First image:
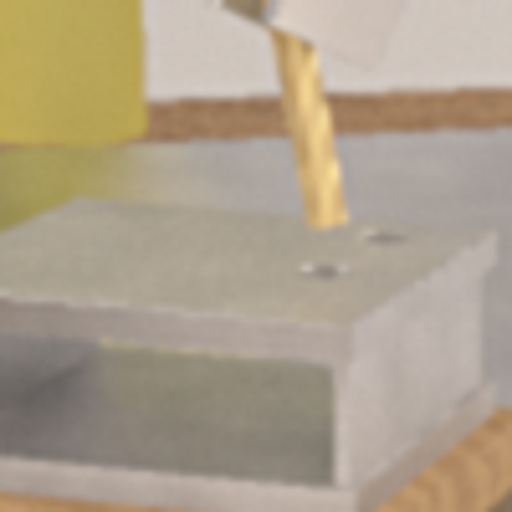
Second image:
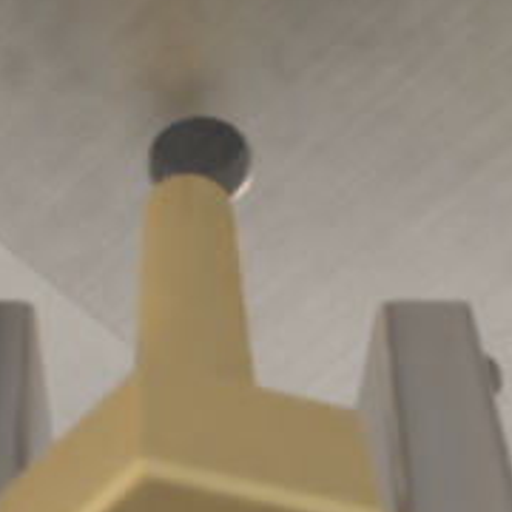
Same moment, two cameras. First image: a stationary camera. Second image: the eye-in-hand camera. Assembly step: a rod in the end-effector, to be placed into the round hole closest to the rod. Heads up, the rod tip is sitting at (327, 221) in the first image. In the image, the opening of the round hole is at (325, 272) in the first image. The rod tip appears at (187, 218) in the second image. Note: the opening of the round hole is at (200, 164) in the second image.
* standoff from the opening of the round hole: 9.9 mm
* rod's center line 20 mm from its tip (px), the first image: (307, 116)
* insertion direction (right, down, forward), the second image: [0.00, -0.49, 0.87]
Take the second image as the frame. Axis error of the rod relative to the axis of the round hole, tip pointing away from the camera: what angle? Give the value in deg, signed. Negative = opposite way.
10.8
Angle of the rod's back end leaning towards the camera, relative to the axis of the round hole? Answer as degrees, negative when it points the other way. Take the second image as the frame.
10.8
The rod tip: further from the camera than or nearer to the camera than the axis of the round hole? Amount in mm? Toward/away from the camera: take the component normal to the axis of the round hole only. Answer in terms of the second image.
0.1 mm nearer
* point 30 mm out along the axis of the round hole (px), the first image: (322, 111)
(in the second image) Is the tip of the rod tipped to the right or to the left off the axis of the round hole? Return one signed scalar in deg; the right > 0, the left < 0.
-0.5
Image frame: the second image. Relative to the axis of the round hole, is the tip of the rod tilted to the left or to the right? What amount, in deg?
0.5° left
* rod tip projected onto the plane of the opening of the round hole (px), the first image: (328, 273)
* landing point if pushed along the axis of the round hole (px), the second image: (185, 163)
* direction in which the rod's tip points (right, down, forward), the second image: [0.00, -0.32, 0.95]
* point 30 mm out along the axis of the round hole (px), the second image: (208, 356)
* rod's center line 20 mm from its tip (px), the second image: (191, 309)
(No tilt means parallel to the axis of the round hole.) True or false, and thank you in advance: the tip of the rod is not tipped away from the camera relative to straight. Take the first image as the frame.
False
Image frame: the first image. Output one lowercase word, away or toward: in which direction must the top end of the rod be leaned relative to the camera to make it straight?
away
